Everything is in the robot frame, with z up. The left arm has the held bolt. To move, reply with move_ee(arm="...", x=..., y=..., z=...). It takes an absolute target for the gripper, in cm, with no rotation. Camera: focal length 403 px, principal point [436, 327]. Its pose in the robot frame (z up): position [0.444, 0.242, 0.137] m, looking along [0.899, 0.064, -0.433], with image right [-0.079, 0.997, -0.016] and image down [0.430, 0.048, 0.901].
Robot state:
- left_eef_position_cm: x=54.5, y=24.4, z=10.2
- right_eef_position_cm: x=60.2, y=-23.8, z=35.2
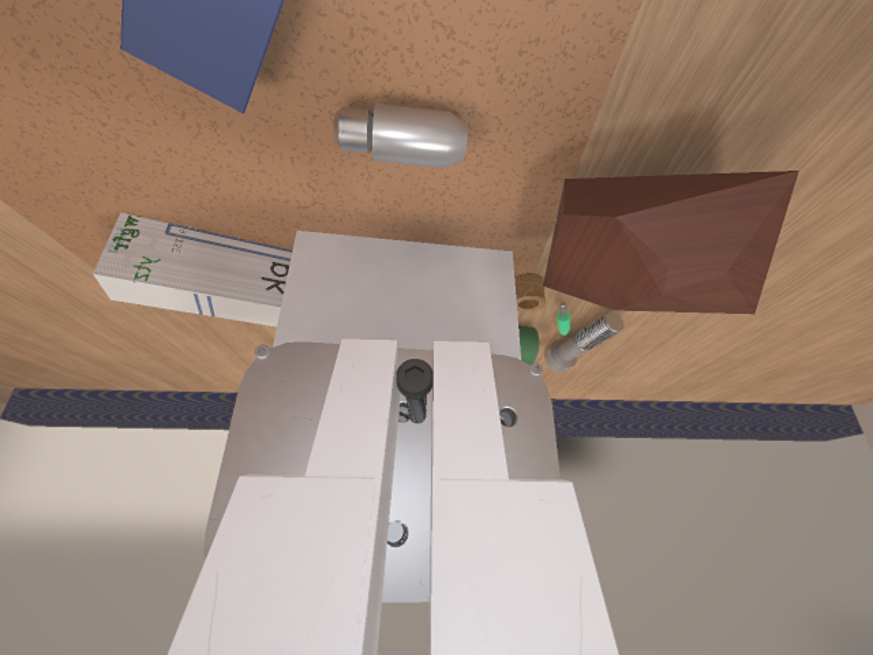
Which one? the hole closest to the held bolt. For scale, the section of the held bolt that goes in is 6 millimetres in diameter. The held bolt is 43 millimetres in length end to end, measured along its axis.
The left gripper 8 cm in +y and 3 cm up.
move_ee(arm="left", x=54.5, y=32.4, z=13.2)
